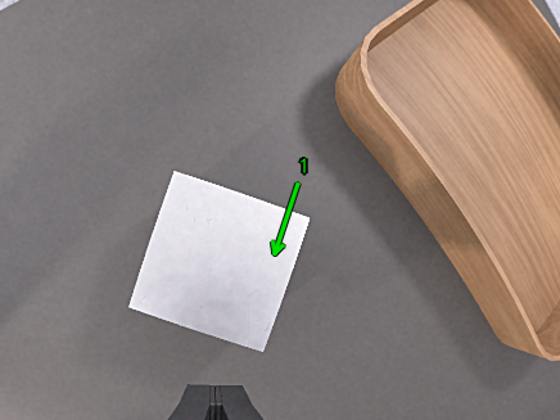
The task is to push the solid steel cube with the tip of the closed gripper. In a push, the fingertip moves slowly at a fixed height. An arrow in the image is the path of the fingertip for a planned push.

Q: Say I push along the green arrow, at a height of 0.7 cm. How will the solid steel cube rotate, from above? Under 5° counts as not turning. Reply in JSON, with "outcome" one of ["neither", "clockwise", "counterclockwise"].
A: {"outcome": "clockwise"}
